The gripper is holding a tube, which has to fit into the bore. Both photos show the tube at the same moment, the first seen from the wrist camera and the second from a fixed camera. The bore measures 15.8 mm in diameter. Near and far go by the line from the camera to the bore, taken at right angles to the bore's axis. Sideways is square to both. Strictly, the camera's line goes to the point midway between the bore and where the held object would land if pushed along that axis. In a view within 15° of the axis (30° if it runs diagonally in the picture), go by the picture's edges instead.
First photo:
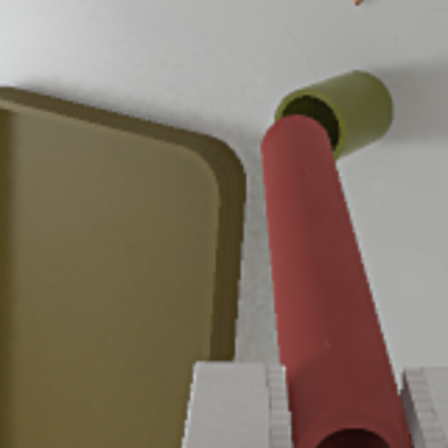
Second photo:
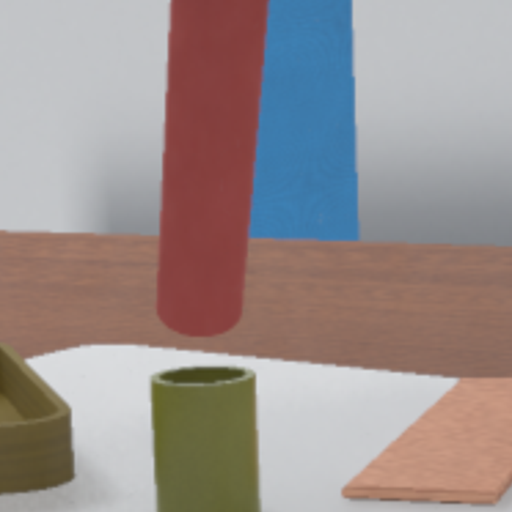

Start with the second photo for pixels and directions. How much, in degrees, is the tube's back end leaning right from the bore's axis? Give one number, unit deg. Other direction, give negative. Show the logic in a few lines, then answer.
Tip at (199, 308)
50 mm back along its center line: (214, 77)
If it were straight, that would be at (186, 25)
The difference has a component of 24.7 px right
At about 6.04 px/mm, that's 24.7 / 6.04 = 4.1 mm
Its back end leans asin(4.1 / 50) = 5° that way, so its tip points left
Final answer: 5
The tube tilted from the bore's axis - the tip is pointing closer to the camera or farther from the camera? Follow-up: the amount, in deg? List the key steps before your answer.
If it were straight, the tube would be seen about 81° from end-on
It's seen about 48° from end-on
Its back end leans 81 - 48 = 33° closer to the camera, so its tip points farther from the camera
Final answer: farther, 33°
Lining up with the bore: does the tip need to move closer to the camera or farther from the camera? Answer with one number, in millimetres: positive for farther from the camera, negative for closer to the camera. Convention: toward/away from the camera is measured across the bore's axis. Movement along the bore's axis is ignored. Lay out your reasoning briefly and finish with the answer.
The second photo: tip at (199, 308), bore at (202, 375)
The first photo: tip at (295, 148), bore at (309, 129)
Let g be the gap along the axis, d the offset away from the second photo's camera, and s the offset to the right in the second photo
s ≈ 0.0 mm
In the second photo it looks 12.0 mm out along the axis: 0.98 g + 0.19 d = 12.0
In the first photo it looks 2.7 mm across the axis (down is positive): -0.72 d - 0.7 s = 2.7
Solving: g = 13.0 mm, d = -3.8 mm
Final answer: 3.8
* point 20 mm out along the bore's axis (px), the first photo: (265, 147)
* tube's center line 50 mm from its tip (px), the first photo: (313, 246)
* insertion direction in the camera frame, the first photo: [0.54, -0.19, 0.82]
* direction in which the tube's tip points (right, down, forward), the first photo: [0.00, -0.31, 0.95]
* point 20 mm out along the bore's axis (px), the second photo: (197, 266)
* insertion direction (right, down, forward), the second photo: [0.07, 0.98, 0.20]
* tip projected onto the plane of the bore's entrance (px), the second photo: (202, 379)
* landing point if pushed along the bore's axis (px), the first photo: (322, 135)
